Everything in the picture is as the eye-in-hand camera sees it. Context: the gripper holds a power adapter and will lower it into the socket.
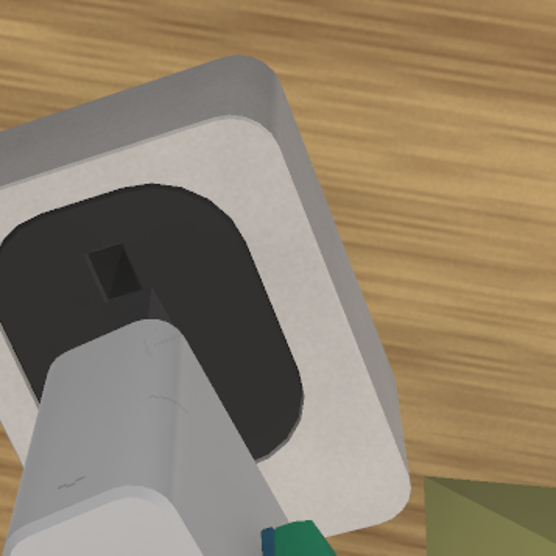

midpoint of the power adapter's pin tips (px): (190, 385)
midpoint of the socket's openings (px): (145, 344)
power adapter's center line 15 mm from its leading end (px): (186, 472)
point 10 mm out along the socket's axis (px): (135, 394)
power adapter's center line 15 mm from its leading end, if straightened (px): (178, 474)
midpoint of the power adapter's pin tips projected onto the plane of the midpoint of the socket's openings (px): (197, 338)

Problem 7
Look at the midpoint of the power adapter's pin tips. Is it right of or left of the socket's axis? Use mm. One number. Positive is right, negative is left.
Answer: 6.4

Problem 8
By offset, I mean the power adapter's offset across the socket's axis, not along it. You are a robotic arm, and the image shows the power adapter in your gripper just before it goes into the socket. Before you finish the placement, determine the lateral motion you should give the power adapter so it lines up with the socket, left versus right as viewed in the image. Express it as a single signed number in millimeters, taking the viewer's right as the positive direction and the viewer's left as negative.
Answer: -6.4 mm

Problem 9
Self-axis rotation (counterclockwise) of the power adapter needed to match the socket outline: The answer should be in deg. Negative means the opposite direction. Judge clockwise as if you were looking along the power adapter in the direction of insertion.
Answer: -6

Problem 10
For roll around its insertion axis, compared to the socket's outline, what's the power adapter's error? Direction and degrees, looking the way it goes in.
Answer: Counterclockwise 6°

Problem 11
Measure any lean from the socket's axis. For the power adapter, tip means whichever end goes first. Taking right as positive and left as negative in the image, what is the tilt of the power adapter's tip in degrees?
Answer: -3°

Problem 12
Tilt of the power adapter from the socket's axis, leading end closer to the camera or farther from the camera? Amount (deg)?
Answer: 2 degrees farther

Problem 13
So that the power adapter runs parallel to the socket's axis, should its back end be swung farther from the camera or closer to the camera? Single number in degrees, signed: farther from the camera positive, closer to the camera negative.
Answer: 2

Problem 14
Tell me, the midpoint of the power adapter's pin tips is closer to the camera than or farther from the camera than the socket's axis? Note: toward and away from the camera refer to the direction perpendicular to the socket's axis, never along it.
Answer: closer

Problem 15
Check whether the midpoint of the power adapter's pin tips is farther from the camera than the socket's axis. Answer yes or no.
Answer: no

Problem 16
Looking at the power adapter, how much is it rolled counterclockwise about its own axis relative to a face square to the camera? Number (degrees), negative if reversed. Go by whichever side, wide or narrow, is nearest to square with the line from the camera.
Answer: 29
